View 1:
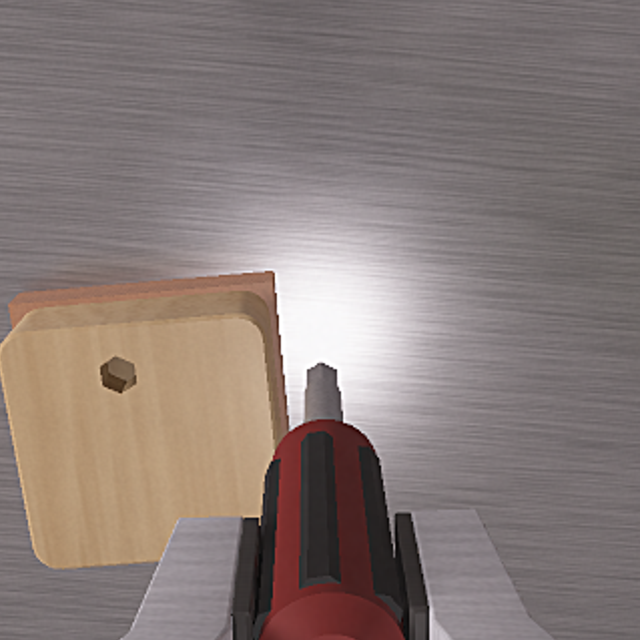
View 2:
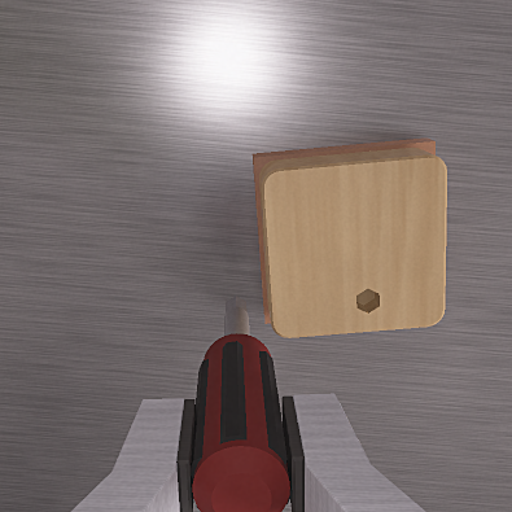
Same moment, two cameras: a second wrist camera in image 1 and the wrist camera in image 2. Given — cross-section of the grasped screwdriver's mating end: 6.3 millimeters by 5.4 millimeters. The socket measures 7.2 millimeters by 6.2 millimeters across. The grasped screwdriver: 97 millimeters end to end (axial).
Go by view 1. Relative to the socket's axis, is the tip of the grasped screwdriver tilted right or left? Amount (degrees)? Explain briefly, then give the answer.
Tip at [321, 377]
50 mm back along its center line: [325, 489]
If it were straight, that would be at [325, 489]
The difference has a component of 0.2 px right
At about 7.34 px/mm, that's 0.2 / 7.34 = 0.0 mm
Its rear end leans asin(0.0 / 50) = 0° that way
So: 0 deg

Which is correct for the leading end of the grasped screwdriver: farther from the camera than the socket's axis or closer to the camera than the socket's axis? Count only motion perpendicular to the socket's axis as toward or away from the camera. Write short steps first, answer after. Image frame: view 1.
View 1: tip at [321, 377], socket at [118, 375]
View 2: tip at [236, 306], socket at [368, 301]
Let g be the gap along the axis, d the offset away from view 1's camera, and s the offset to the right in view 1
s ≈ 34.9 mm
In view 1 it looks -15.3 mm out along the axis: 0.34 g + 0.91 d - 0.23 s = -15.3
In view 2 it looks -16.2 mm out along the axis: 0.34 g - 0.66 d - 0.67 s = -16.2
Solving: g = 3.3 mm, d = -9.2 mm
So: closer
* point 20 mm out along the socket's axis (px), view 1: [99, 412]
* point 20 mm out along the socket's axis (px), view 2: [381, 324]
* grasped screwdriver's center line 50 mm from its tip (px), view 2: [238, 379]
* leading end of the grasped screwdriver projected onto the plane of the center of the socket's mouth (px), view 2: [236, 302]
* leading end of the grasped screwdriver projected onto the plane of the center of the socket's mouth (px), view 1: [321, 372]
